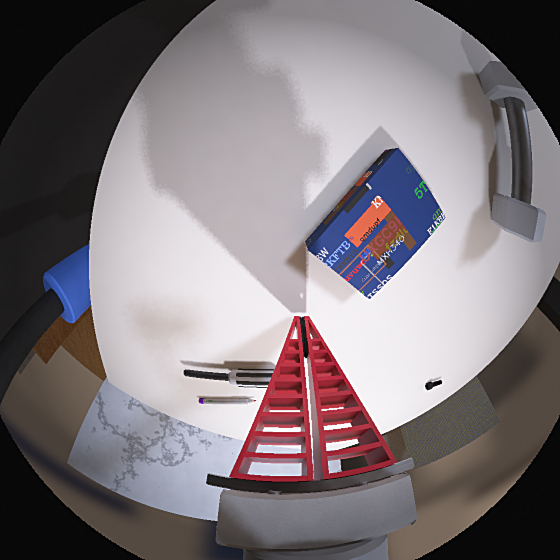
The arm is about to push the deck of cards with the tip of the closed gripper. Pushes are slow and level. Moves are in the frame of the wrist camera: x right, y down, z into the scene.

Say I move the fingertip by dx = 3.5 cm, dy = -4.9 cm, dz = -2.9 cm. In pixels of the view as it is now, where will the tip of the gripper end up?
[357, 254]

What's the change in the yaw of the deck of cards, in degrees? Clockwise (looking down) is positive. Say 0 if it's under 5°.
0
